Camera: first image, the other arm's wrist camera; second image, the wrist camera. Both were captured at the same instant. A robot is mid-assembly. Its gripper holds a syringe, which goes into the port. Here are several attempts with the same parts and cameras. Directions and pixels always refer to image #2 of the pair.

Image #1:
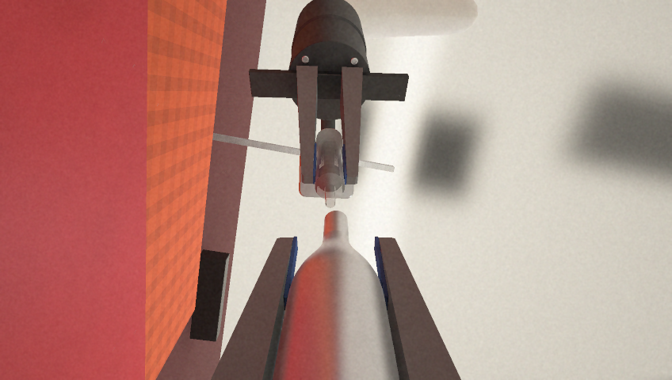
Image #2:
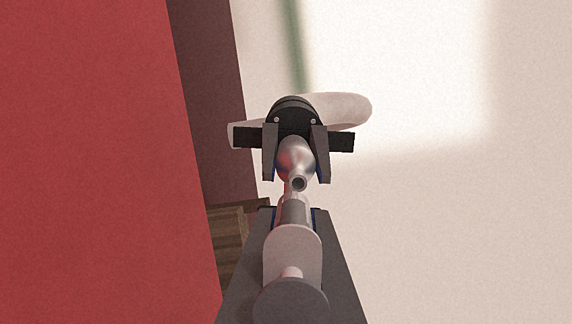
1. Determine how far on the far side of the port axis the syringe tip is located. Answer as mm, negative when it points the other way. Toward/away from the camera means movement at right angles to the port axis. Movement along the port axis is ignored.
2.3
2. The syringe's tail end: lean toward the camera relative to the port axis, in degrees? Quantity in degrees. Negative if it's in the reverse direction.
-1
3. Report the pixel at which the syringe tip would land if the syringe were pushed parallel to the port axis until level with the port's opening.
[293, 188]

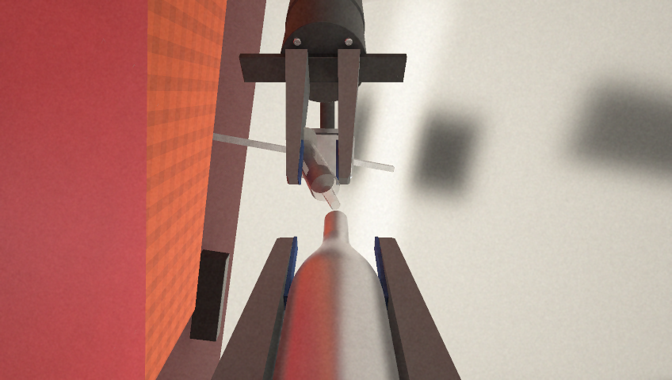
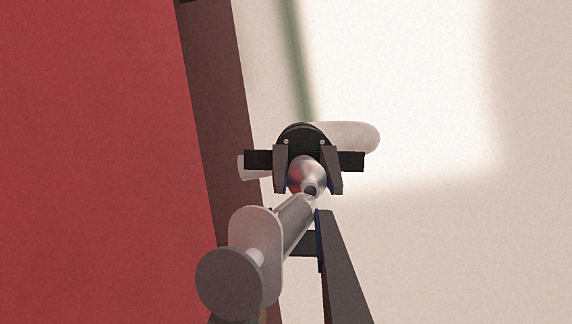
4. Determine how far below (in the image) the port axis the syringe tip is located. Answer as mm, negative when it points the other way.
2.1
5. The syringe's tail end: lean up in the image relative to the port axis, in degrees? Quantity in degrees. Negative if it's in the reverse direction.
-3
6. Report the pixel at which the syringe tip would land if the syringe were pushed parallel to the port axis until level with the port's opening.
[309, 195]
